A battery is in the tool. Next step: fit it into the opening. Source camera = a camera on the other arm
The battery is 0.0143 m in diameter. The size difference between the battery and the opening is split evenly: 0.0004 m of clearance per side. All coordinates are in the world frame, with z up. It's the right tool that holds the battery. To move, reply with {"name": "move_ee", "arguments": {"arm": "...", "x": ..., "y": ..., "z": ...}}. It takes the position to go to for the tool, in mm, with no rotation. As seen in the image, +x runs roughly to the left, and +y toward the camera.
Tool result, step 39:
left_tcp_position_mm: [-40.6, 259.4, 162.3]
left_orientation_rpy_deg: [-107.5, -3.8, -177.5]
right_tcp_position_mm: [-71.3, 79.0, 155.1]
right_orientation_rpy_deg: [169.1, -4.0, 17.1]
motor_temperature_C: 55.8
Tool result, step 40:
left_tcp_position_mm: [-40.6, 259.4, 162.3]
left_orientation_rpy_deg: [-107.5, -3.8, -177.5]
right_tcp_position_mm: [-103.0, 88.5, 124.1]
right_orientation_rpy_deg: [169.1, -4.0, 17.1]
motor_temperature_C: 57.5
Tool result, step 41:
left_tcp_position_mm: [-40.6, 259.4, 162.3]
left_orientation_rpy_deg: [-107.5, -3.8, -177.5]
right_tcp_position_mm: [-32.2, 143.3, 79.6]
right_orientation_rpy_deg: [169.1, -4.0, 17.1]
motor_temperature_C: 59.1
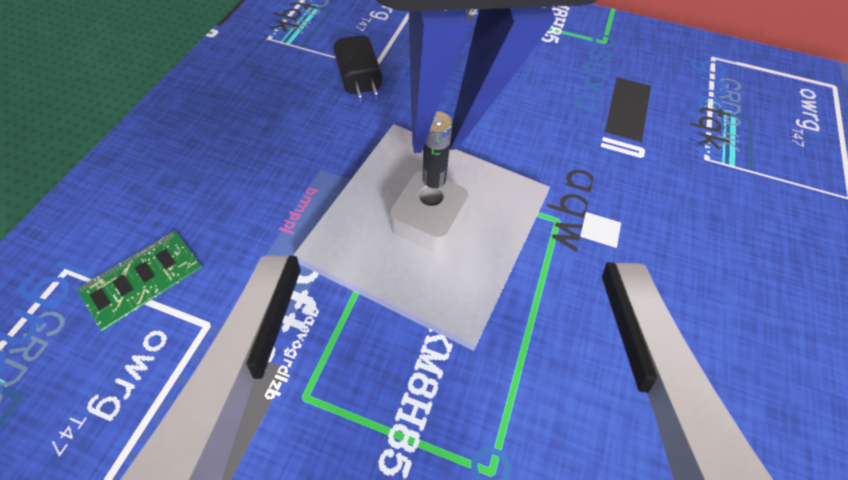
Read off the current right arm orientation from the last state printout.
[169.1, -4.0, 17.1]
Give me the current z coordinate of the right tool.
79.6 mm
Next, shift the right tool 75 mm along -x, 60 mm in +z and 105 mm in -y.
{"name": "move_ee", "arguments": {"arm": "right", "x": -107.2, "y": 38.3, "z": 139.6}}
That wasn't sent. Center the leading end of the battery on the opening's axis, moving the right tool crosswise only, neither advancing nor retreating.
{"name": "move_ee", "arguments": {"arm": "right", "x": -31.0, "y": 139.3, "z": 79.6}}
